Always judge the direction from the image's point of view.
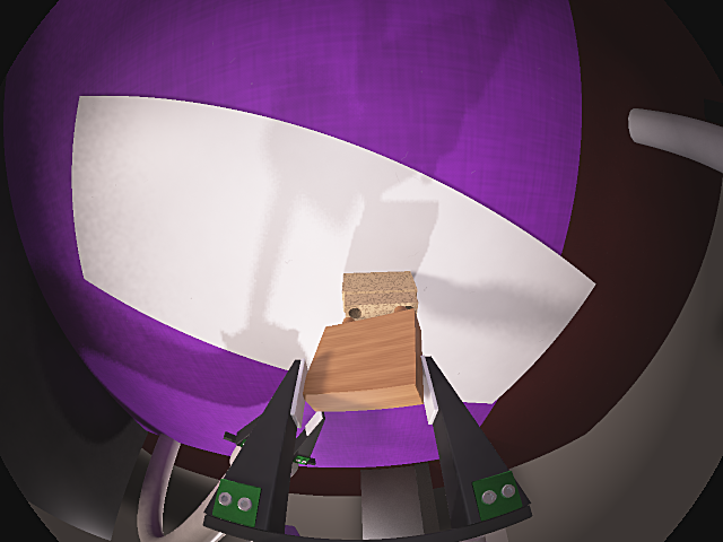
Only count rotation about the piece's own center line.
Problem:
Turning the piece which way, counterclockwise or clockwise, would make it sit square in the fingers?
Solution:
clockwise

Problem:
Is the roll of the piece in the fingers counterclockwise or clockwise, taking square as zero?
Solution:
counterclockwise
